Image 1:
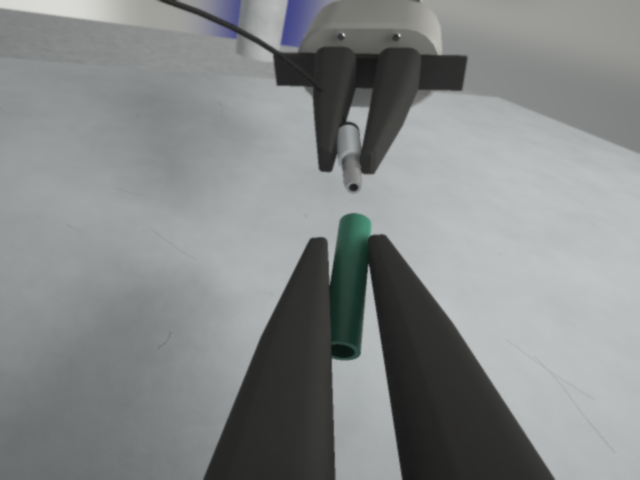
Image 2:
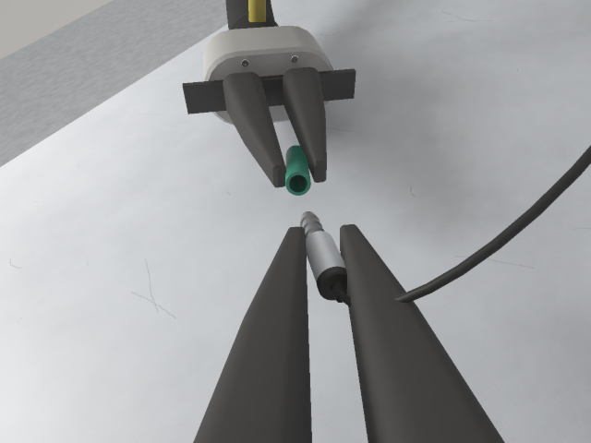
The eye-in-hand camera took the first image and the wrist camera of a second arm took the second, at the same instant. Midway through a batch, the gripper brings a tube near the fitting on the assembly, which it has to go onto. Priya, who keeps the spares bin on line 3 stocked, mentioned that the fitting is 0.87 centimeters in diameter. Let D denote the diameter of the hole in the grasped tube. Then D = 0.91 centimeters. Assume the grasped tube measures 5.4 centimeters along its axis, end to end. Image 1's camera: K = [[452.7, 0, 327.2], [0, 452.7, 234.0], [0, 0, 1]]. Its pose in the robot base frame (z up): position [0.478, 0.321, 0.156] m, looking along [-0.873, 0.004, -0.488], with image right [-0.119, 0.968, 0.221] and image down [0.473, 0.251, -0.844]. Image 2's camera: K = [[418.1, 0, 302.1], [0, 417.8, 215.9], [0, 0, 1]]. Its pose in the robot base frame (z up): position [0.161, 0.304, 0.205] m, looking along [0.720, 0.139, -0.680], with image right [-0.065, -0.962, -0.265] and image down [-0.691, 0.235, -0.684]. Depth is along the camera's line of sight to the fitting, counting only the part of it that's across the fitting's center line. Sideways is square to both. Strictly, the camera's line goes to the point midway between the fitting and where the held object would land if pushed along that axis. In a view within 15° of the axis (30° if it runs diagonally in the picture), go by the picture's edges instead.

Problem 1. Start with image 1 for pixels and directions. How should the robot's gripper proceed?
Tilt the tube's back end 9° right and 6° toward the camera, pivoting on its leading end. Shift the tube 0.9 mm right and 3.6 mm away from the camera. Then guide it straight on.
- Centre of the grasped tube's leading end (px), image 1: (355, 223)
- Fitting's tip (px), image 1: (353, 187)
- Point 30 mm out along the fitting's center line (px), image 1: (358, 233)
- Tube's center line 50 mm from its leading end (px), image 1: (341, 339)
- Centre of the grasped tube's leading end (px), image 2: (298, 183)
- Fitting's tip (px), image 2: (307, 218)
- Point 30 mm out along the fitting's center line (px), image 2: (295, 189)
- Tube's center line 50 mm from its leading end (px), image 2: (296, 157)
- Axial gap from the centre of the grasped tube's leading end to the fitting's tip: 28.3 mm
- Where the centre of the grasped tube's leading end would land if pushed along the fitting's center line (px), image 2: (310, 210)
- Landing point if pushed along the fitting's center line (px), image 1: (350, 181)

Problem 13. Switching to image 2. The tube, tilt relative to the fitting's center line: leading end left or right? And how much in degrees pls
Left, 6°
